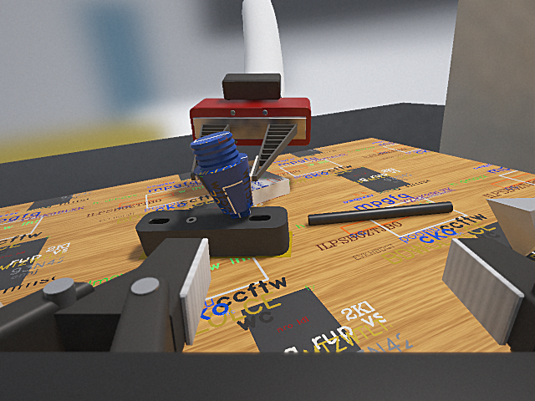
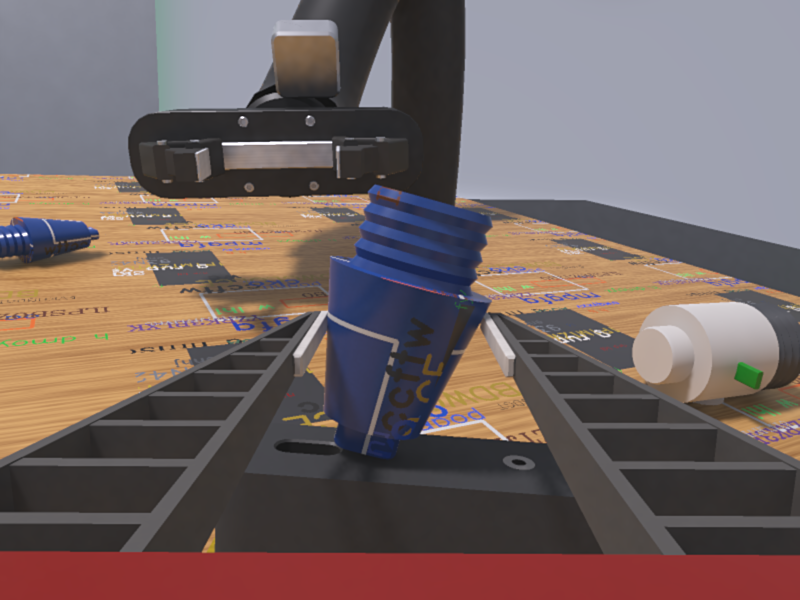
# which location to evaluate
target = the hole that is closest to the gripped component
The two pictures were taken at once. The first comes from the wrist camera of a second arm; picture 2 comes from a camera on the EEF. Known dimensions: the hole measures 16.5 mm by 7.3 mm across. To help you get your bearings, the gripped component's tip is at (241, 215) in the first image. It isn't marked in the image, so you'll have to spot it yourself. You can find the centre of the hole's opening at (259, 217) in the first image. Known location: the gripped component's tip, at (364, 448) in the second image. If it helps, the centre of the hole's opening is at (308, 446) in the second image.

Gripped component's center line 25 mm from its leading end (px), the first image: (230, 187)
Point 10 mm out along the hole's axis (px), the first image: (257, 206)
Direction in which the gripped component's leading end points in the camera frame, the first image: [0.29, 0.83, 0.48]
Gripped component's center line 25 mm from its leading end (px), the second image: (390, 355)
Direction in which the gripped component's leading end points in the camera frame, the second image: [-0.26, 0.95, 0.15]
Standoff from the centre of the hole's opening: 2 mm
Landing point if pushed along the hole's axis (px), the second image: (363, 454)
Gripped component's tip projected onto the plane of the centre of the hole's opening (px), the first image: (241, 216)
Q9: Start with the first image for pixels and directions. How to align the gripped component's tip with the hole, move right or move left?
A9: Right
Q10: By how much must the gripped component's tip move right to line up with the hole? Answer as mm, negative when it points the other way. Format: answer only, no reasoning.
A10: 14
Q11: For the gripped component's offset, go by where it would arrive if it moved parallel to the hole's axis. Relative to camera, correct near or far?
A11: Near
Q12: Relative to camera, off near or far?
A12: Far
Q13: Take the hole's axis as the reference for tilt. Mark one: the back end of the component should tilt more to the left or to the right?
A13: right
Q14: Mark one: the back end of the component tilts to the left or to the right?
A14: left
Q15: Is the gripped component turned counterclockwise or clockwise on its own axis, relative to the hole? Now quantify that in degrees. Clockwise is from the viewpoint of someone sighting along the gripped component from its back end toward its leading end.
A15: 0°
